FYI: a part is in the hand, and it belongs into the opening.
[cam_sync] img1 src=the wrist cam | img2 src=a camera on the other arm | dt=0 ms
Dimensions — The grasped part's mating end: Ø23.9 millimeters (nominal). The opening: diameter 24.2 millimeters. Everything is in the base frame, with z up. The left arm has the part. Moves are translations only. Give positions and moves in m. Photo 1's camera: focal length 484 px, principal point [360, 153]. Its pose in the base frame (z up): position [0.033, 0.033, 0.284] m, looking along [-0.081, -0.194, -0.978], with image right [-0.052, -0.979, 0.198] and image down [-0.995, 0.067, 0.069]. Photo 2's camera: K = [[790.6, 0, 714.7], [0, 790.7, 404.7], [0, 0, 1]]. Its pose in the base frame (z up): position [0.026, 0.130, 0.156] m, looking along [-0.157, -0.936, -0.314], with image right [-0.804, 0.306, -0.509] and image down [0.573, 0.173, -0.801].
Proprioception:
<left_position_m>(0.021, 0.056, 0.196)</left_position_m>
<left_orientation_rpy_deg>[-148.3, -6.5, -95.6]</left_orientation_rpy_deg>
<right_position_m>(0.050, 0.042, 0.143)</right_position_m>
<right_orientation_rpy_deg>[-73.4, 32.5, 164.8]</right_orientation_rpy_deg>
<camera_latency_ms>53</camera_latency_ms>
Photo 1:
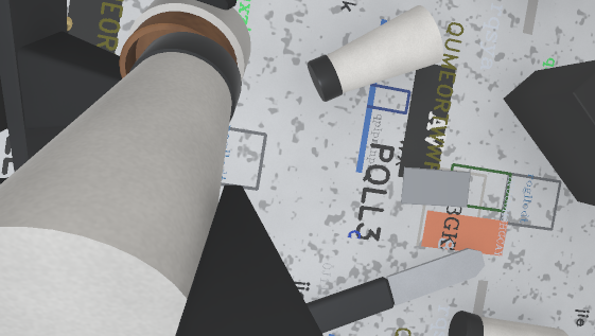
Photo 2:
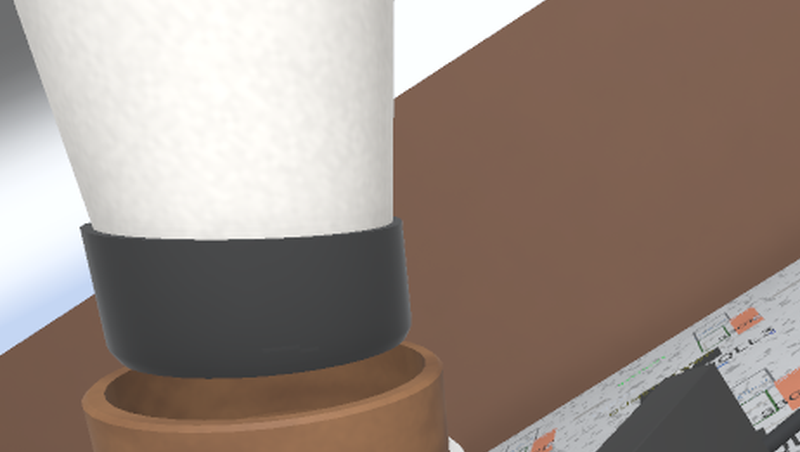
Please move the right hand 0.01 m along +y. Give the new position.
(0.050, 0.052, 0.143)
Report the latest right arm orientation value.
[-73.4, 32.5, 164.8]
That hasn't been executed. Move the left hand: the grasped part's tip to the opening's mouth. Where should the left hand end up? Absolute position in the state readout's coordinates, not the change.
(0.021, 0.060, 0.194)
